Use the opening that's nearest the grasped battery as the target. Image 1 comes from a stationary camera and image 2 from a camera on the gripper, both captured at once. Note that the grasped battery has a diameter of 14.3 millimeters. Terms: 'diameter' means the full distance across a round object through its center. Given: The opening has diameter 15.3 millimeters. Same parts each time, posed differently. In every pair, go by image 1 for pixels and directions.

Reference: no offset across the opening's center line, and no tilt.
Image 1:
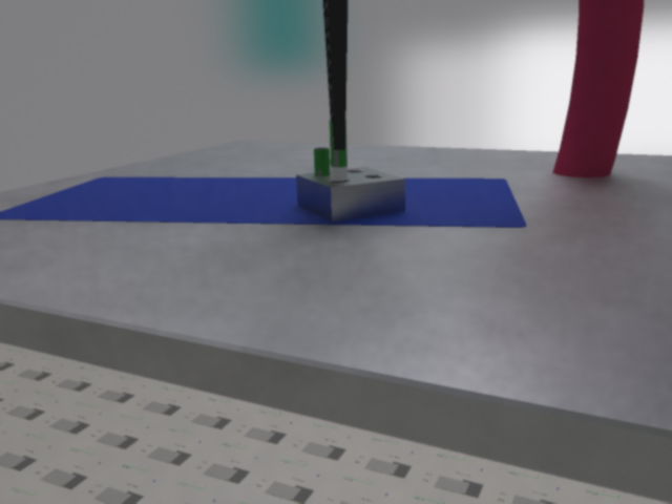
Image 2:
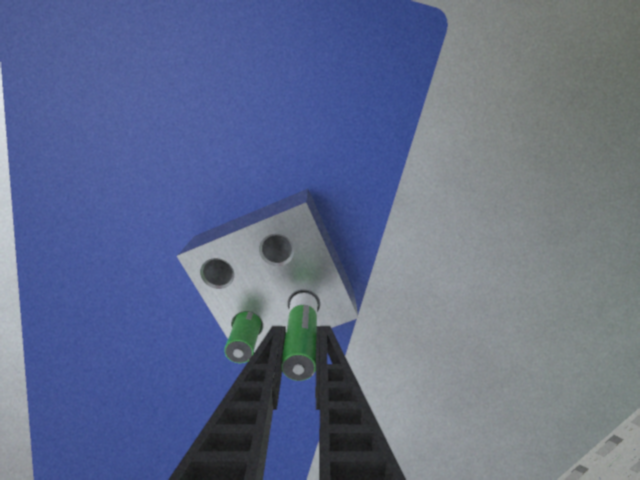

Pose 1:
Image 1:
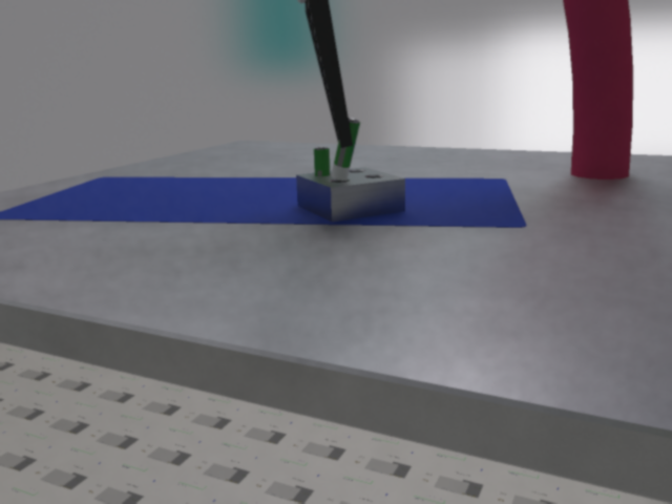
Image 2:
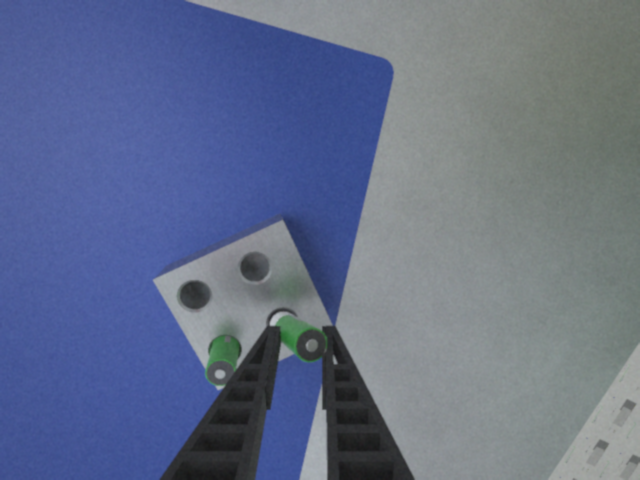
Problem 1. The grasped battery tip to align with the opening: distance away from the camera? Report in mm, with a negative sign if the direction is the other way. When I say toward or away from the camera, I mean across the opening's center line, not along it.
0
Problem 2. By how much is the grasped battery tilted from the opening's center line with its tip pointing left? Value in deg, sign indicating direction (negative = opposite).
14
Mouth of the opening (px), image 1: (339, 180)
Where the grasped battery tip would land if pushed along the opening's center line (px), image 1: (339, 180)

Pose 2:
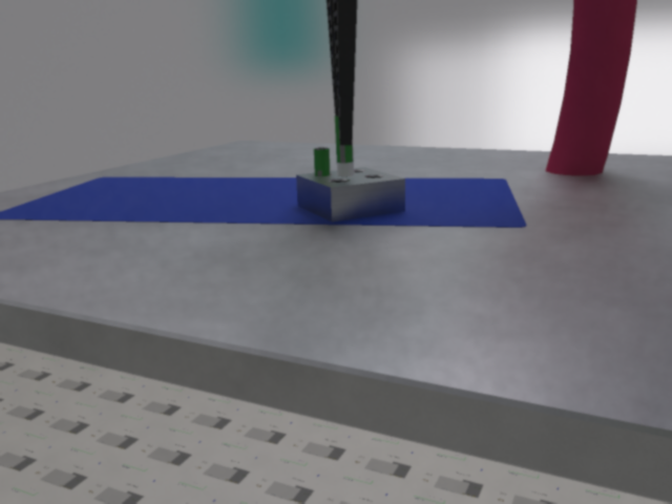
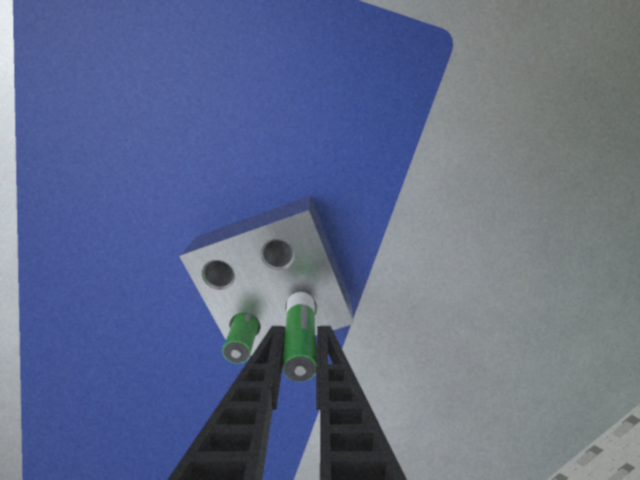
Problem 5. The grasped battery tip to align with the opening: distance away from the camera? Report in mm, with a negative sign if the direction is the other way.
-1
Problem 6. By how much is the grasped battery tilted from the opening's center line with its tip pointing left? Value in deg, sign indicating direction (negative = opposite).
-1
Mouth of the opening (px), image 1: (339, 180)
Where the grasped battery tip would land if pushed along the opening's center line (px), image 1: (345, 180)

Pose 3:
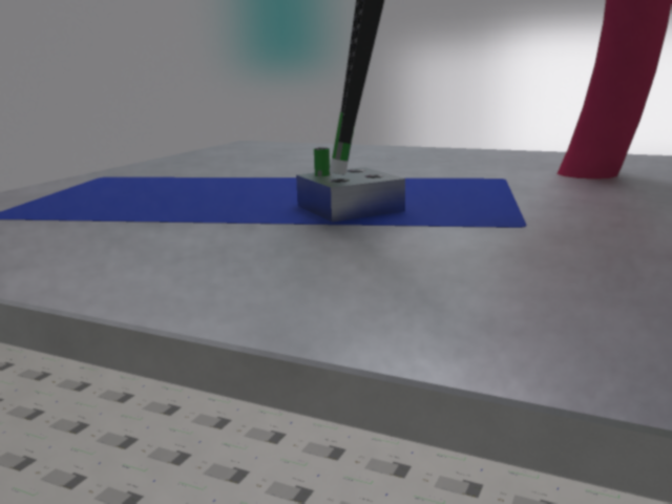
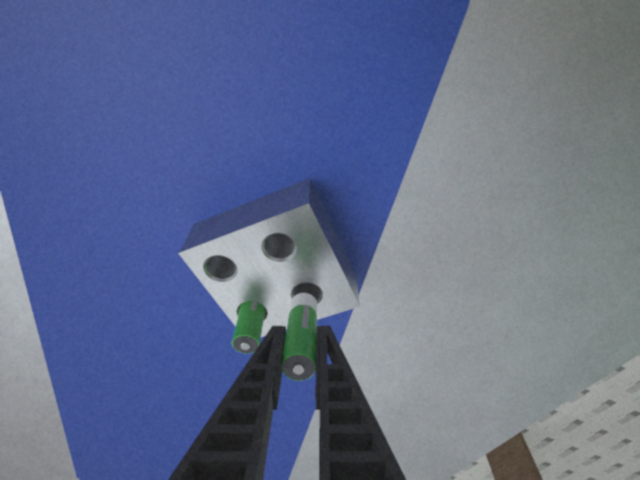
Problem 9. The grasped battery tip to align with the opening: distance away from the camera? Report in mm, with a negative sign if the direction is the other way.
-1
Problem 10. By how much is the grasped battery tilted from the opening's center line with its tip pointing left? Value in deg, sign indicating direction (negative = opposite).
12
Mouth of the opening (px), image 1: (339, 180)
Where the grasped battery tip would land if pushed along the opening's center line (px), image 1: (337, 180)
